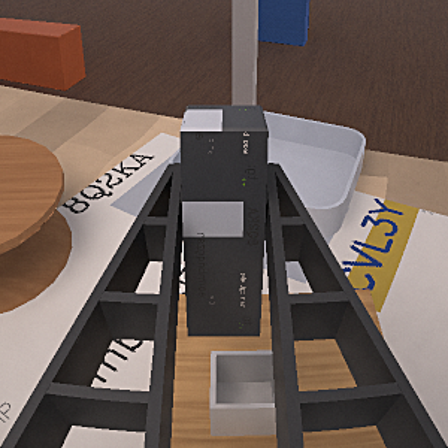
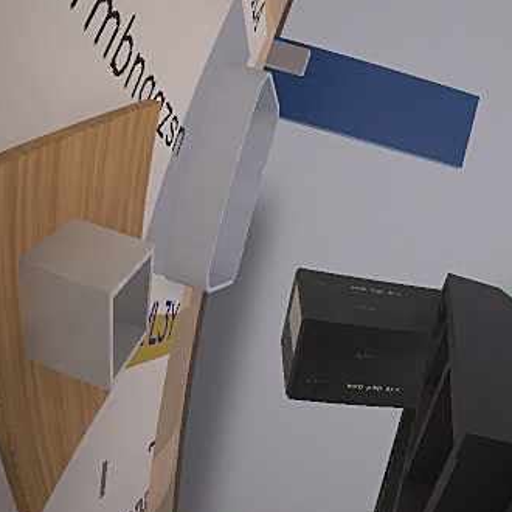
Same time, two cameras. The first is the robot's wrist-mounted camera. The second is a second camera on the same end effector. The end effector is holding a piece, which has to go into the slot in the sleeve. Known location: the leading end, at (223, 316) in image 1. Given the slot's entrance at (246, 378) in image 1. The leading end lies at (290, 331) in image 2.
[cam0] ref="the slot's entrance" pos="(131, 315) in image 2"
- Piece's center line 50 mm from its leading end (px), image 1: (224, 187)
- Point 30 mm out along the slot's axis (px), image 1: (248, 335)
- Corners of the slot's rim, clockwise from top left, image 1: (216, 355), (274, 354), (278, 402), (215, 403)
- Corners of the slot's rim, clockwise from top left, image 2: (151, 254), (146, 329), (113, 379), (113, 297)
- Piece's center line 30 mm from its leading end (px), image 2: (404, 345)
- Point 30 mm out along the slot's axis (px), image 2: (240, 348)
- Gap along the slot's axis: 41.4 mm
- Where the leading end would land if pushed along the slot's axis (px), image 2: (133, 285)
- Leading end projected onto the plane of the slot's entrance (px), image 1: (223, 378)

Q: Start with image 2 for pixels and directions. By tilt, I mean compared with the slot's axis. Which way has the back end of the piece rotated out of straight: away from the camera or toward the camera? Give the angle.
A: Away from the camera, 9°

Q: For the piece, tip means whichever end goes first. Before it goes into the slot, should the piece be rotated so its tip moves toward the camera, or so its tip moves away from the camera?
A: It should be rotated so its tip moves away from the camera.

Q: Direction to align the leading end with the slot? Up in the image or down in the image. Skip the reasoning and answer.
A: Down

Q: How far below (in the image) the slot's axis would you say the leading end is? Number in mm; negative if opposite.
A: -7.4

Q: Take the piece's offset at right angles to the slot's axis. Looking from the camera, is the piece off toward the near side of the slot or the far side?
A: Near side

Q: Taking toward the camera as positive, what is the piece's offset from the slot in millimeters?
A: 5.1 mm

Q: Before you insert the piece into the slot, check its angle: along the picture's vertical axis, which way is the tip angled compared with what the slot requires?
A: Down

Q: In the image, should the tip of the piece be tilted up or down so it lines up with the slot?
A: up
